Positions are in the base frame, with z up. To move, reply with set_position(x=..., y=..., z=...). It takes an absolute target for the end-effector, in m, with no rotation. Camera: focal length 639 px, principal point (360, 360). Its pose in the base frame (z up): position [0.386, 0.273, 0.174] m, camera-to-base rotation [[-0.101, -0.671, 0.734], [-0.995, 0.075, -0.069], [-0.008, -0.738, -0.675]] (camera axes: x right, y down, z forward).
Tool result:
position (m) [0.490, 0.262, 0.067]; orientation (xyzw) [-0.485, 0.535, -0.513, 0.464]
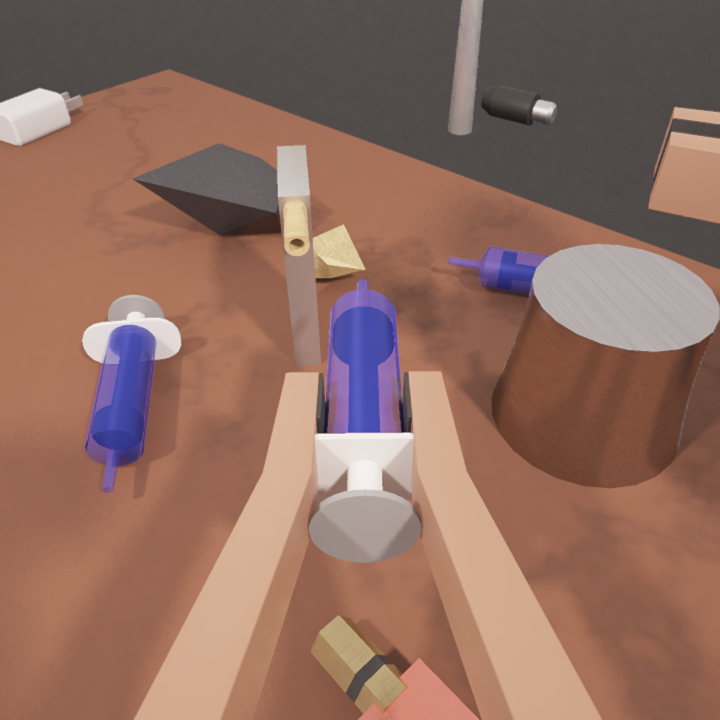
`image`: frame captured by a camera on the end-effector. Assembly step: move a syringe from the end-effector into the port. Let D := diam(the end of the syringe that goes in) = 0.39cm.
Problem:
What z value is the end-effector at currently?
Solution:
0.067
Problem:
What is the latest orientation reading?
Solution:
[-0.485, 0.535, -0.513, 0.464]
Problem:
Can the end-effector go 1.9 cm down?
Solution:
set_position(x=0.490, y=0.262, z=0.048)
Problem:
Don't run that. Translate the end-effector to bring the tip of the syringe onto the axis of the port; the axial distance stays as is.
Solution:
set_position(x=0.490, y=0.281, z=0.075)
